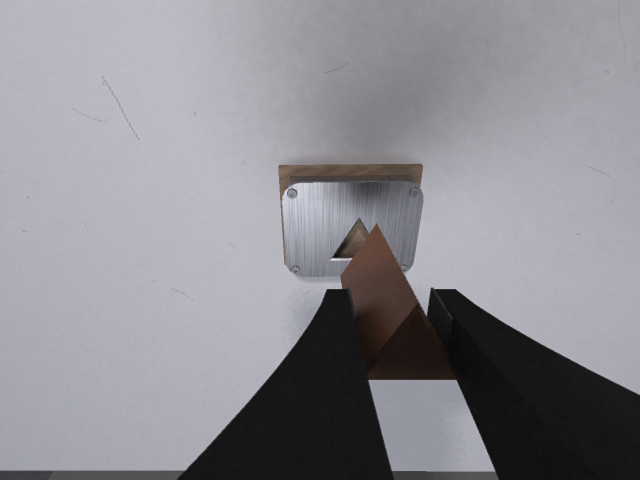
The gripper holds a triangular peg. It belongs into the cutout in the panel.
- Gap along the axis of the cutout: 43.6 mm
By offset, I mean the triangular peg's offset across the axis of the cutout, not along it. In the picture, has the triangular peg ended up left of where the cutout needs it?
No
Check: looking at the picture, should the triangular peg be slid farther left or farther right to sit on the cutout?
Farther left
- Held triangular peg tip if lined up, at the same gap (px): [369, 297]
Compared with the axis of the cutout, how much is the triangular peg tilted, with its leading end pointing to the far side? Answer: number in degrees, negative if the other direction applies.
7
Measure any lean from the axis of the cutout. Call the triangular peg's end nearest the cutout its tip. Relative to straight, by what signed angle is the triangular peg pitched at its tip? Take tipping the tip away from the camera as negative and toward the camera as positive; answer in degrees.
-7°
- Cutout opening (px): [357, 246]
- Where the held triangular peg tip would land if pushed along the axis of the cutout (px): [360, 212]
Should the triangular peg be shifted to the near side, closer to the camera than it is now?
No
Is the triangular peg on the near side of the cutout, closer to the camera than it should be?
Yes
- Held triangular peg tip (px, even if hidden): [373, 258]
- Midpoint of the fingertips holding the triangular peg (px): [388, 304]
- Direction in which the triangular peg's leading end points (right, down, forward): [0.00, -0.36, 0.93]
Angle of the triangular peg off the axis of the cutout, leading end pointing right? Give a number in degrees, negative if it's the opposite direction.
-2
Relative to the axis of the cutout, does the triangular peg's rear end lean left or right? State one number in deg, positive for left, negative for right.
-2
